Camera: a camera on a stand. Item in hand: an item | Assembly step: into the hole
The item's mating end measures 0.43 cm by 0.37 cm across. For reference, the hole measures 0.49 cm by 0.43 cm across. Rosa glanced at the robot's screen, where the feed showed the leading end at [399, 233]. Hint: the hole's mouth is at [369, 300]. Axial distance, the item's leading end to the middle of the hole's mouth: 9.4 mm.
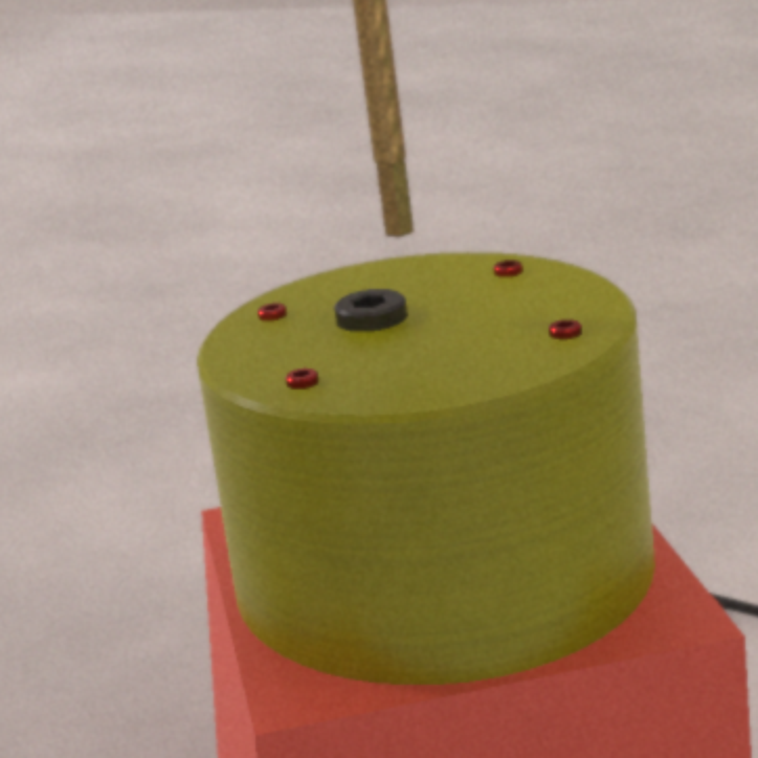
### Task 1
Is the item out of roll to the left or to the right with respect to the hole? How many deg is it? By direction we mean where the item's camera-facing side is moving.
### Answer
Hard to tell from this view: somewhere between 16° left and 14° right. A closer look or another angle would help.
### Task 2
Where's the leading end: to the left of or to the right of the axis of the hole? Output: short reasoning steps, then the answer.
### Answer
Leading end at [399, 233], hole at [369, 300]
Gap along the axis ≈ 9.4 mm
Pushed straight in, it lands at [407, 300]
Its miss has a component of 37.8 px to the right
Scale that way ≈ 7.6 px/mm
Offset = 37.8 / 7.6 = 5.0 mm
Final answer: right
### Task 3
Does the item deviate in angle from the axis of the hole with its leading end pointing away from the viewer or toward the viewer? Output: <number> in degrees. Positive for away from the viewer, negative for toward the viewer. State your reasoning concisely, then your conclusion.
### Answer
If it were straight, the item would be seen about 72° from end-on
It's seen about 73° from end-on
Its rear end leans 73 - 72 = 1° away from the viewer, so its leading end points toward the viewer
Final answer: -1
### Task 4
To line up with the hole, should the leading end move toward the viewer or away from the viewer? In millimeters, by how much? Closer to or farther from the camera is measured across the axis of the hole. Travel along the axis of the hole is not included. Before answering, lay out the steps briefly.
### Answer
Leading end at [399, 233], hole at [369, 300]
Gap along the axis ≈ 9.4 mm
Pushed straight in, it lands at [407, 300]
Its miss has a component of 4.4 px toward the viewer
Scale that way ≈ 2.63 px/mm
Offset = 4.4 / 2.63 = 1.7 mm
Final answer: away, 1.7 mm
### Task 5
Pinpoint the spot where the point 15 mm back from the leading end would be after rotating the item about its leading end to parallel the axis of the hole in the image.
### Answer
[385, 121]
